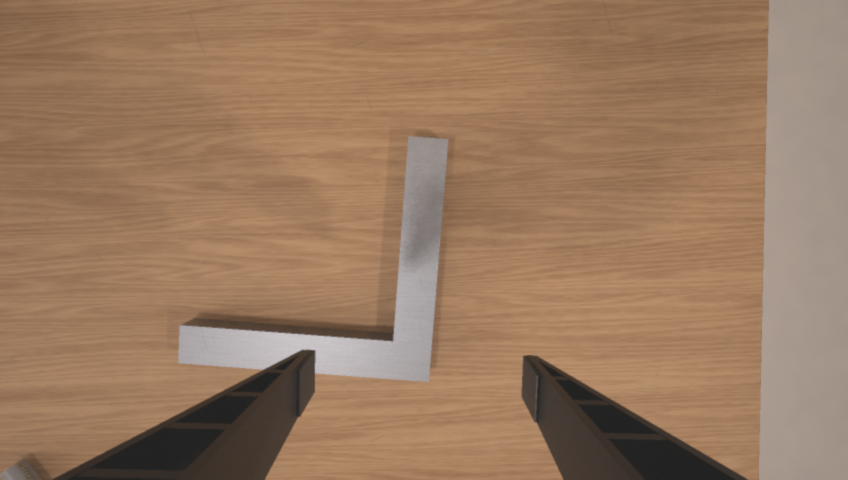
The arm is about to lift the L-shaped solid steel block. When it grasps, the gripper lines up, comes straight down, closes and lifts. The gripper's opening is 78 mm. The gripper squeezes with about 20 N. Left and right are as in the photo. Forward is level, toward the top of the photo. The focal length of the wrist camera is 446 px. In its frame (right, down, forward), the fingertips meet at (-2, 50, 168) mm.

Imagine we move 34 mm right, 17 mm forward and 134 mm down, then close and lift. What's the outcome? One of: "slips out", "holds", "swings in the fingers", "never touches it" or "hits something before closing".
hits something before closing

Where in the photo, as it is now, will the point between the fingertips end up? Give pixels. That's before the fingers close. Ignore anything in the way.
(471, 274)

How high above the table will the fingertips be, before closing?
6 mm

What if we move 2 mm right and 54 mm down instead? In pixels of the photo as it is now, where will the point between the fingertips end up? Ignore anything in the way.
(424, 333)

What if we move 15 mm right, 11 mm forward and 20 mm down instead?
(454, 331)
